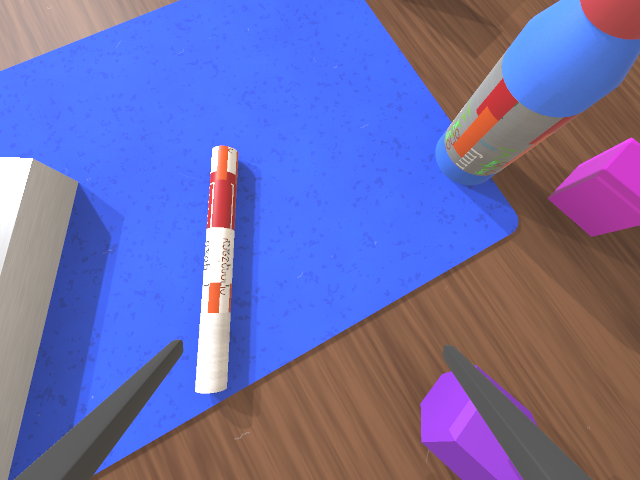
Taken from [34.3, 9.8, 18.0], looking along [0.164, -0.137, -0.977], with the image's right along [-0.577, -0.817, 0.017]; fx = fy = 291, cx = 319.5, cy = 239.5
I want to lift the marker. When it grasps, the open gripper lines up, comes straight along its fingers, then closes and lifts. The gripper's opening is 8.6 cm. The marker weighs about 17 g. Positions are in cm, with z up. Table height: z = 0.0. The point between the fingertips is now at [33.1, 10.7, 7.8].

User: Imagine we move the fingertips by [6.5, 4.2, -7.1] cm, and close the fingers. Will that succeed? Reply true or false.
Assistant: true

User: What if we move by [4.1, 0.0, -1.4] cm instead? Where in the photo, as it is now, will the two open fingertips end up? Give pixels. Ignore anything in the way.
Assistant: [147, 251] and [361, 256]

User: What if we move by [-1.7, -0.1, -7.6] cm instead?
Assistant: [258, 350] and [407, 353]

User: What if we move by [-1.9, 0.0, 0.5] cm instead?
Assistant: [206, 404] and [491, 408]

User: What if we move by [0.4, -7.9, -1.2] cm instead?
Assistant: [361, 215] and [570, 220]

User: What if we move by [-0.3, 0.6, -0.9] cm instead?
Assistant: [183, 358] and [424, 362]

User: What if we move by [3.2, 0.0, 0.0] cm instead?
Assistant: [136, 265] and [383, 271]

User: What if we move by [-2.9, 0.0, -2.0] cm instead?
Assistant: [244, 403] and [469, 407]

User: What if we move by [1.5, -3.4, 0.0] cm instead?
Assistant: [245, 251] and [487, 256]
